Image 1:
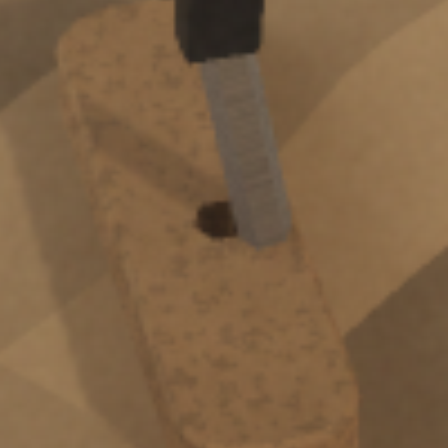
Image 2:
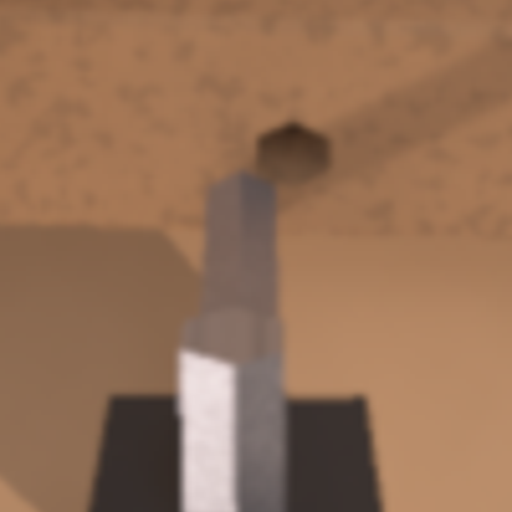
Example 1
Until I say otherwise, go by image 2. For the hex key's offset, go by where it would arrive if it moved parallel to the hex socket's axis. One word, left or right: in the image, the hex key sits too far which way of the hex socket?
left
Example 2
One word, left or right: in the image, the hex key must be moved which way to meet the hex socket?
right
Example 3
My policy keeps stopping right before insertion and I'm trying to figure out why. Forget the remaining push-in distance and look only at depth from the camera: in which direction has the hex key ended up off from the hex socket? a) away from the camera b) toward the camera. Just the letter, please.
a
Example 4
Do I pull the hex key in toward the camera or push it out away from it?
Pull it in toward the camera, 5.3 mm.
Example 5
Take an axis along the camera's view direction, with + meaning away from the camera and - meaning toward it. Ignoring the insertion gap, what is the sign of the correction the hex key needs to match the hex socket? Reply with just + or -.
-
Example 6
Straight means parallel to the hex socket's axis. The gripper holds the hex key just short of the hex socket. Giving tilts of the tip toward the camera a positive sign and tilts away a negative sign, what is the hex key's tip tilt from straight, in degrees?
-9.0°
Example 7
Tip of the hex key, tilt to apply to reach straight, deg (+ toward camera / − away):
9.0°
